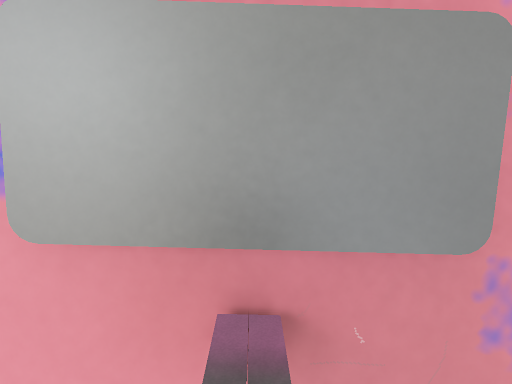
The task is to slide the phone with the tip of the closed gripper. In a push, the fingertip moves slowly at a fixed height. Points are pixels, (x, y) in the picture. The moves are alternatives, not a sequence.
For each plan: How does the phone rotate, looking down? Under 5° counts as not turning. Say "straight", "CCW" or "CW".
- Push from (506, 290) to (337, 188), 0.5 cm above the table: CCW
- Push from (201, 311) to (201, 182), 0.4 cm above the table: CW
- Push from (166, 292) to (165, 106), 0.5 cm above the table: CW
